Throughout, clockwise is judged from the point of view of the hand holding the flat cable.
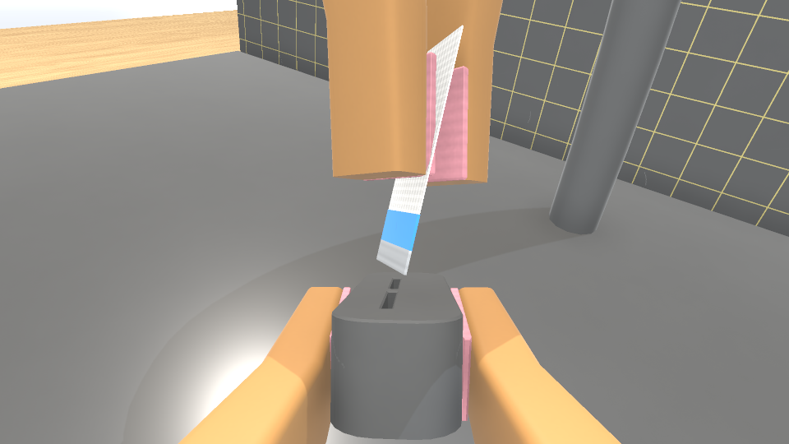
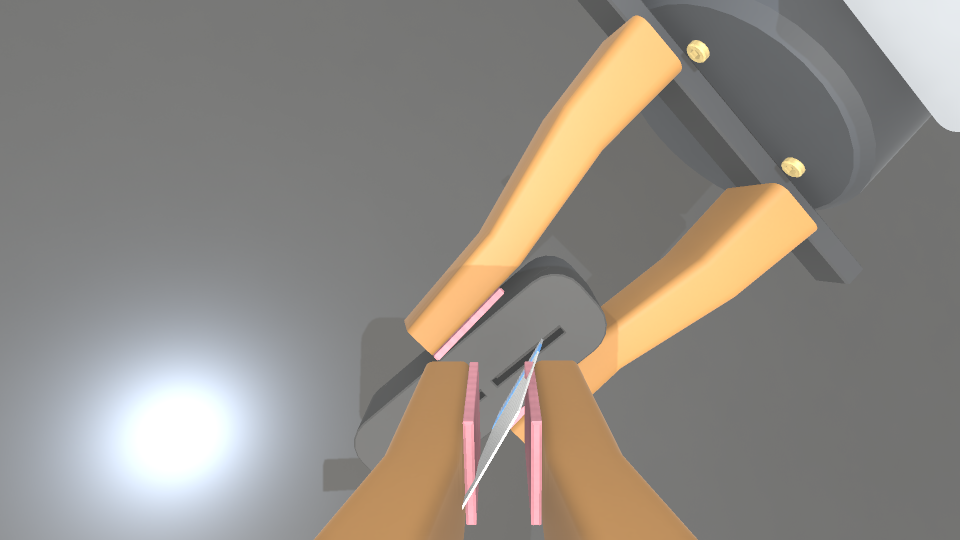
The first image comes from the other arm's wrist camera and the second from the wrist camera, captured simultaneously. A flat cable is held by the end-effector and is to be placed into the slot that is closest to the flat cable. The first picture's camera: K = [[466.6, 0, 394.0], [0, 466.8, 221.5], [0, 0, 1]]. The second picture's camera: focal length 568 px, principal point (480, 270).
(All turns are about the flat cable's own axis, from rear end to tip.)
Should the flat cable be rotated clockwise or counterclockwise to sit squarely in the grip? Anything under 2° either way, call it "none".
counterclockwise
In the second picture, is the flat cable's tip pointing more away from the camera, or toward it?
away
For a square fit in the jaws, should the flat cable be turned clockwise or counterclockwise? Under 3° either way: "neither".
counterclockwise
